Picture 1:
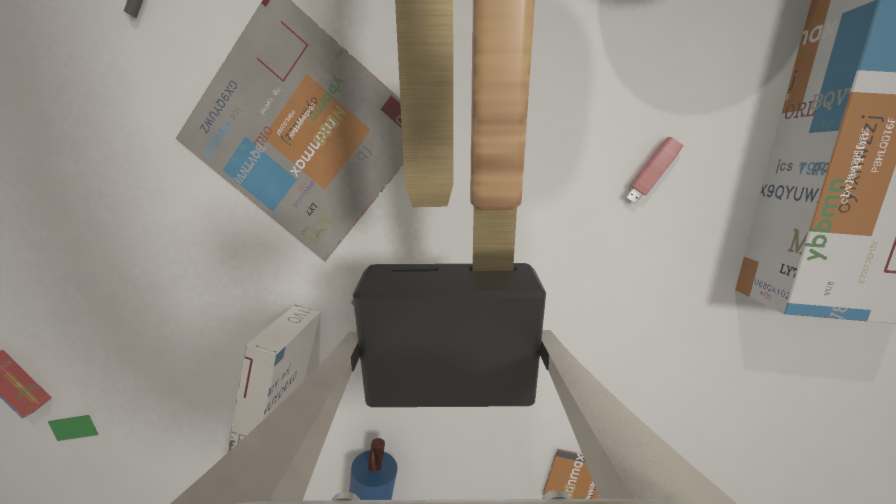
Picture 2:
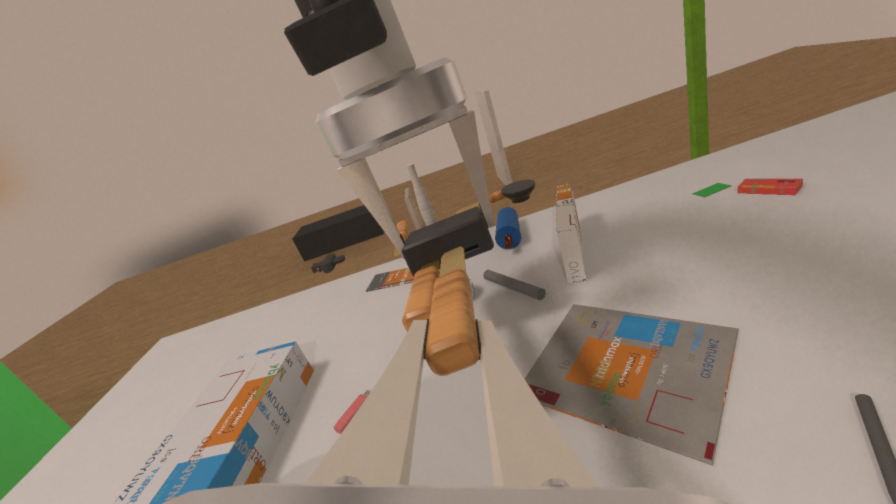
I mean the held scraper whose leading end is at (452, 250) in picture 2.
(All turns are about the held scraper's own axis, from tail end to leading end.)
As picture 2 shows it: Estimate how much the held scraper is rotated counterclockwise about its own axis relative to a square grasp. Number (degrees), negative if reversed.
+25
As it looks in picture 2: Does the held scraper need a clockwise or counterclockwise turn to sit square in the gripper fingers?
Clockwise
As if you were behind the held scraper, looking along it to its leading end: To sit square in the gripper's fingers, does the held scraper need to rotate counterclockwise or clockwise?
Clockwise
